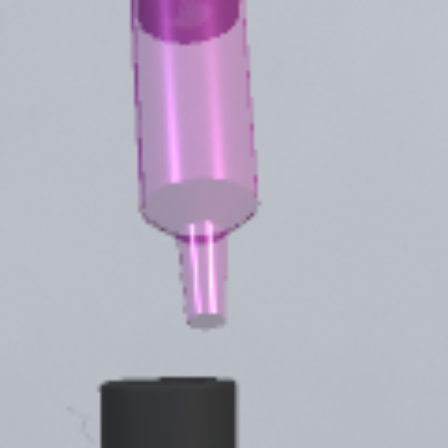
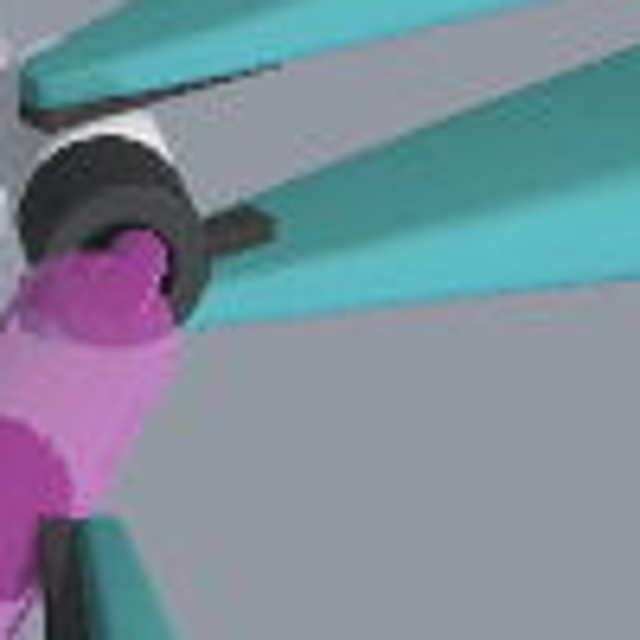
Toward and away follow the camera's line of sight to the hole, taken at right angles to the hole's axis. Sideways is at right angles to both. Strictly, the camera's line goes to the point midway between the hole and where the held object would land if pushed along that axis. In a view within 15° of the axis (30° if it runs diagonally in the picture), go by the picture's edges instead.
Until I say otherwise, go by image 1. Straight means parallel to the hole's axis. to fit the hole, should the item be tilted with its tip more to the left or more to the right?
left
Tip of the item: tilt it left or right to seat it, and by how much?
Left by 2°
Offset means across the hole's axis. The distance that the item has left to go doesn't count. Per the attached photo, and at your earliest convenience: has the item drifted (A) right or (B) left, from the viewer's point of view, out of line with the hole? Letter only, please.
A
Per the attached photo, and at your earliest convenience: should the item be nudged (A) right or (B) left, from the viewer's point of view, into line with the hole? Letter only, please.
B
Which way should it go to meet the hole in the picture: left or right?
Left
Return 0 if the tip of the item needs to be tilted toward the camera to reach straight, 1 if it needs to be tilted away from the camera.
1
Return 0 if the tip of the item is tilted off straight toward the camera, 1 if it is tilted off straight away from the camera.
0
